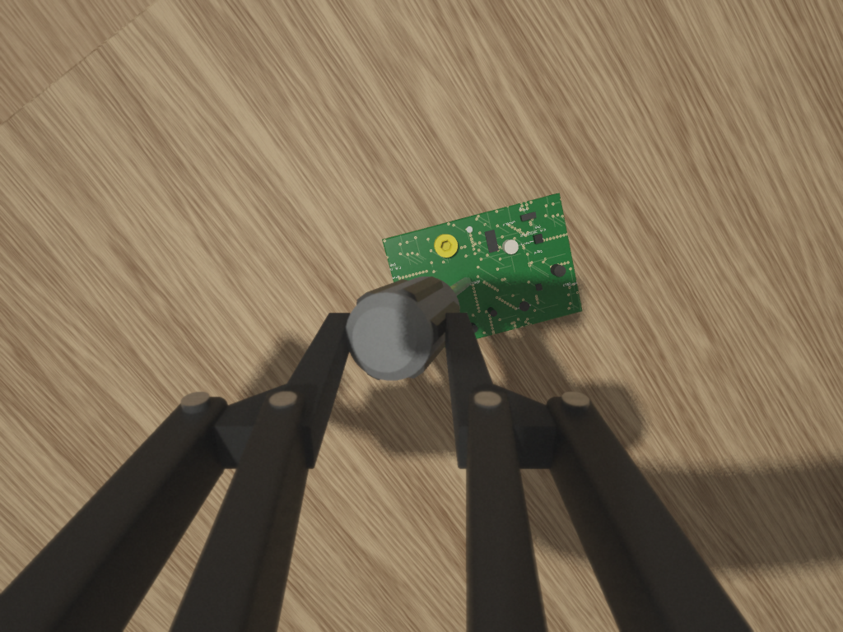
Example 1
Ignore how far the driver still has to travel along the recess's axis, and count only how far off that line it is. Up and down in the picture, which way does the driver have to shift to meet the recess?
Up
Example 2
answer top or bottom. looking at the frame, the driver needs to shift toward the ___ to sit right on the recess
top
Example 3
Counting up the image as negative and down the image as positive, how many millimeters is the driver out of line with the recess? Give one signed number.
+17.5 mm
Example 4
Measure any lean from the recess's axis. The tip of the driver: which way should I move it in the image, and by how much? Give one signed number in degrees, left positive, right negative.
16°
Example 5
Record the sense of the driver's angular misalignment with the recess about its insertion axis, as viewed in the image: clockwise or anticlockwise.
clockwise
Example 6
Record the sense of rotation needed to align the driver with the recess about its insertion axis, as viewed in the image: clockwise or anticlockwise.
anticlockwise
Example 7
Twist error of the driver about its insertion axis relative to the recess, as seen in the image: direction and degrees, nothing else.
clockwise 15°
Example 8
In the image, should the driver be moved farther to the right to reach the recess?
No
